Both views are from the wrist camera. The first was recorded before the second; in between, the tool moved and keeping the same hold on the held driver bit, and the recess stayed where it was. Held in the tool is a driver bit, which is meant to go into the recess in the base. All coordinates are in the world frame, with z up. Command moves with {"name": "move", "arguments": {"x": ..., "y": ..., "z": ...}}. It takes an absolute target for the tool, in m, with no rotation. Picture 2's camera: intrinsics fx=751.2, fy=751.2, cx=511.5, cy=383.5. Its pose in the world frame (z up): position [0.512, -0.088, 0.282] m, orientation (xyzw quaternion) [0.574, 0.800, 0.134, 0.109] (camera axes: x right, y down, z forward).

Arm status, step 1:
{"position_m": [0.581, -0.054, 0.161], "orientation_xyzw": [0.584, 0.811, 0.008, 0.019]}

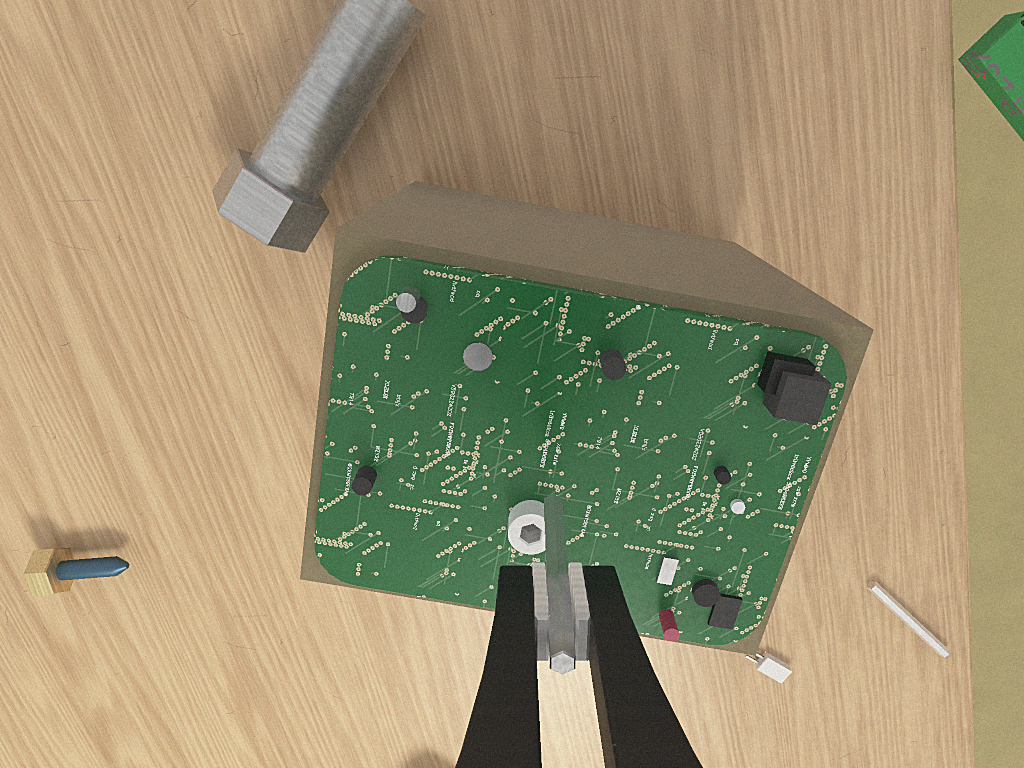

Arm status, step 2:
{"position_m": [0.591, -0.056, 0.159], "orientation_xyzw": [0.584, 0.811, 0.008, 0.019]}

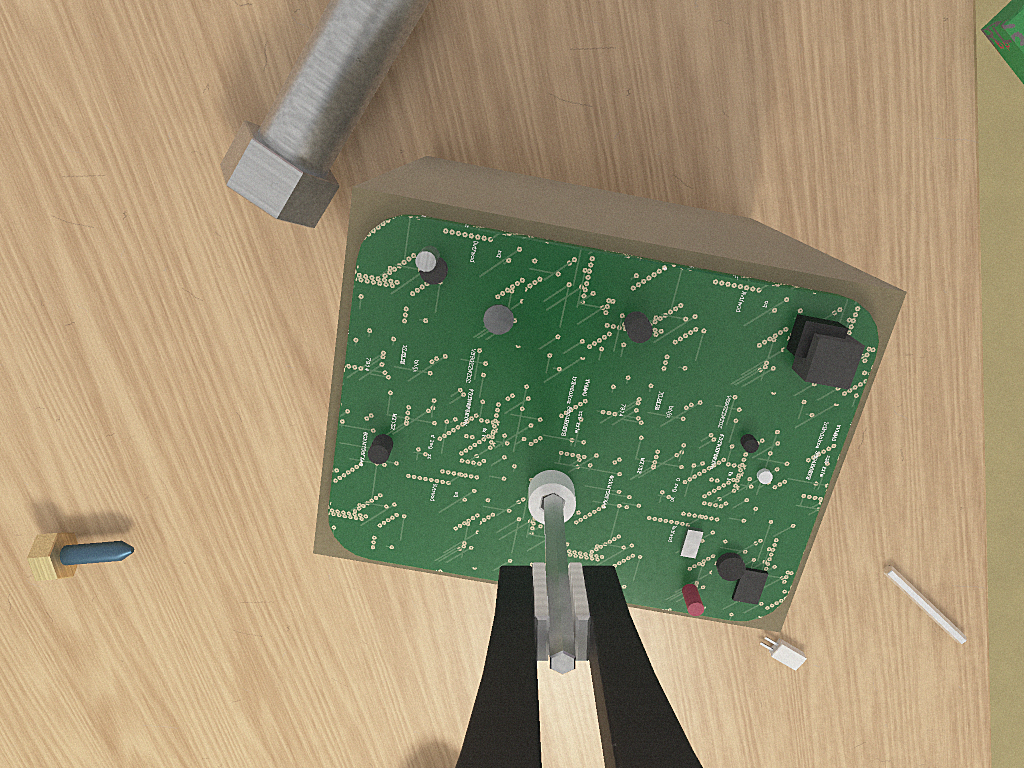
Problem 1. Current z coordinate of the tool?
0.159
